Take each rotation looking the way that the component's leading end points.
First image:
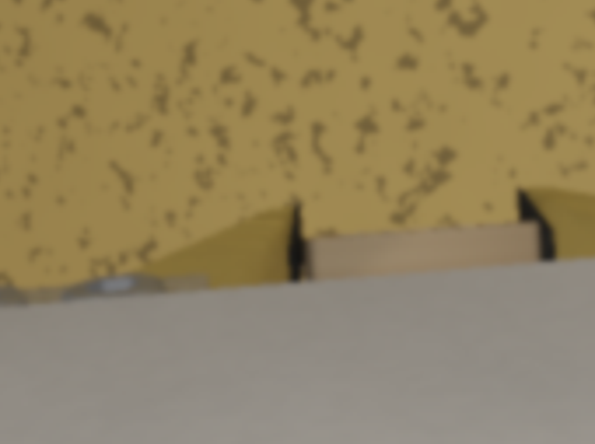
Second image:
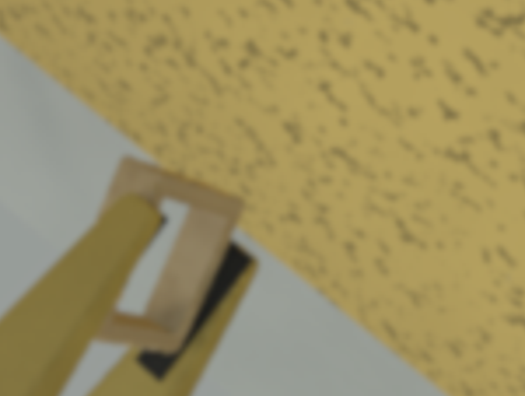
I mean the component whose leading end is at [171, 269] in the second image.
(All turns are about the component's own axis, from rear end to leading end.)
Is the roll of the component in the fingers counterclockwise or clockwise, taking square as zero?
clockwise
